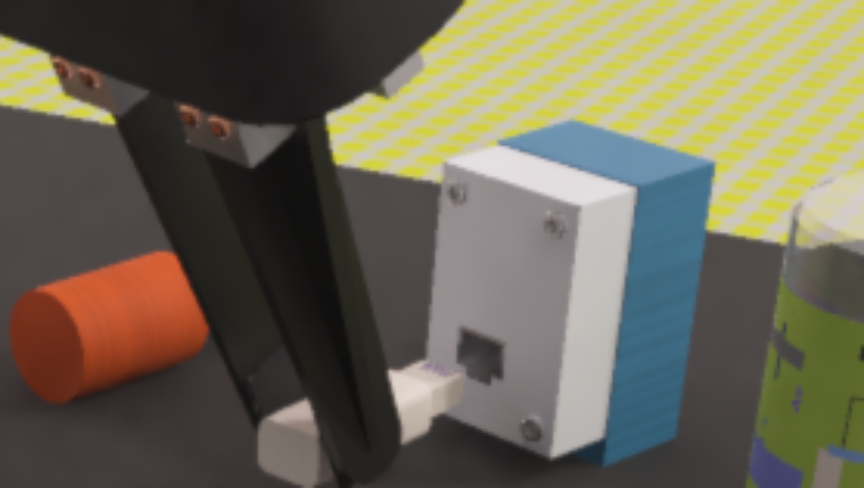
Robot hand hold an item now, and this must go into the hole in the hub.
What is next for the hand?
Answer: Tilt the item's rear end 3° toward the top of the picture and 6° further from the camera, pivoting on its tip. Move the item 3 mm toward the top of the picture and 2 mm nearer to the camera. Then slide it straight in.
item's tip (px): x=442, y=381
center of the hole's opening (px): x=480, y=352
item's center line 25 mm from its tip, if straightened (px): x=363, y=409
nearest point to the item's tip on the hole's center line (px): x=444, y=365
